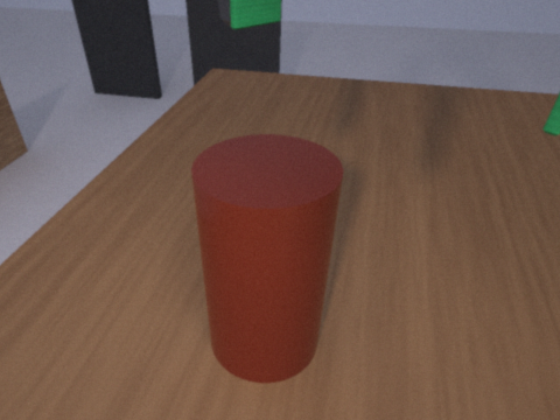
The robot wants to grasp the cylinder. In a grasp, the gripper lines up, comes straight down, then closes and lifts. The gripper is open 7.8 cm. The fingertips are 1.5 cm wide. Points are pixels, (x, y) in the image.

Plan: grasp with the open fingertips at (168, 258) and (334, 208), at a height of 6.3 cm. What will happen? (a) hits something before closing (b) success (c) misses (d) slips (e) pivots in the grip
b
